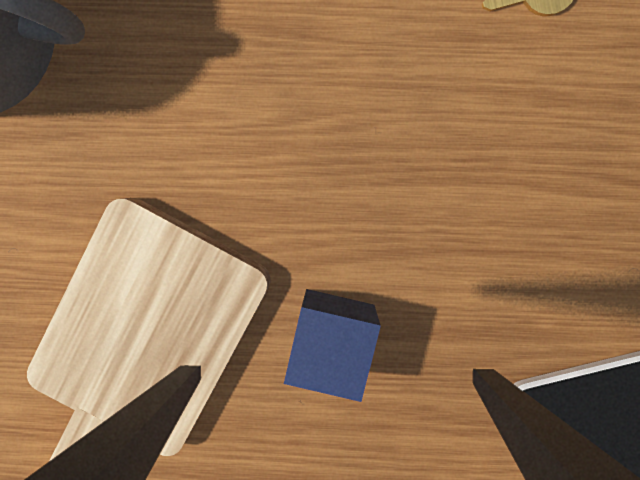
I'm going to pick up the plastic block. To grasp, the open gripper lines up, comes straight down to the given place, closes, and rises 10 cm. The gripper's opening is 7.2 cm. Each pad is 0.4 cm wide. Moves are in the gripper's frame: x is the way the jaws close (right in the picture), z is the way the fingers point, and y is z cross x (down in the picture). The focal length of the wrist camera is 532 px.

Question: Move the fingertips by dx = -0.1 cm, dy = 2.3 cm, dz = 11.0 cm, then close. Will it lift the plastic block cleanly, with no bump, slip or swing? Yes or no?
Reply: Yes

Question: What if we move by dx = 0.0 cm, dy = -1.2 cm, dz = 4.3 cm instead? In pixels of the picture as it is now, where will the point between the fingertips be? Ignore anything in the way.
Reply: (336, 294)

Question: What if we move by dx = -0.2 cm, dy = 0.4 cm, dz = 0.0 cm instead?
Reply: (327, 389)

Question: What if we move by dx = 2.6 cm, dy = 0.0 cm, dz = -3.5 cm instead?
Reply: (468, 439)
